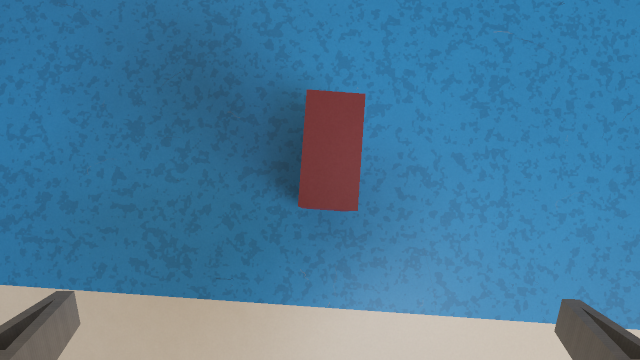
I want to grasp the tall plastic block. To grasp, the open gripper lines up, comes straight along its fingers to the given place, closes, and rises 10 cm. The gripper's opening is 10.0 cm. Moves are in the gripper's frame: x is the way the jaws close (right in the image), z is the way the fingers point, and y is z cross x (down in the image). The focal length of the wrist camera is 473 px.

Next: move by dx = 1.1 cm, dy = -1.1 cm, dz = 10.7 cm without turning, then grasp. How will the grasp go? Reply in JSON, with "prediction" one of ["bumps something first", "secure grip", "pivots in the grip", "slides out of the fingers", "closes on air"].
{"prediction": "secure grip"}
